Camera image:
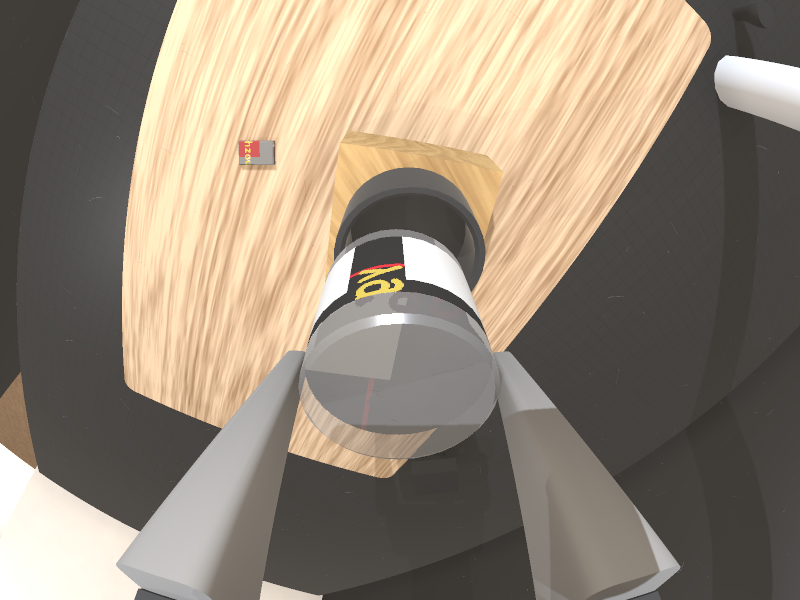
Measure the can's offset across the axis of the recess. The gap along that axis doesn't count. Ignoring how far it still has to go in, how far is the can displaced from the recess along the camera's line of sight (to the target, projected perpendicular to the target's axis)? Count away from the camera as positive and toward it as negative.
+5.6 mm

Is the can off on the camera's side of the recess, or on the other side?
the other side

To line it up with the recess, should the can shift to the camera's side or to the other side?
the camera's side

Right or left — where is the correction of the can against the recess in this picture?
Right

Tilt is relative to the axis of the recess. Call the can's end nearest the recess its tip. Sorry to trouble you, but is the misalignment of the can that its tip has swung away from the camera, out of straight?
Yes

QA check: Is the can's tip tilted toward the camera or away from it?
The tip is tilted 3° away from the camera.

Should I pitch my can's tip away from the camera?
No.
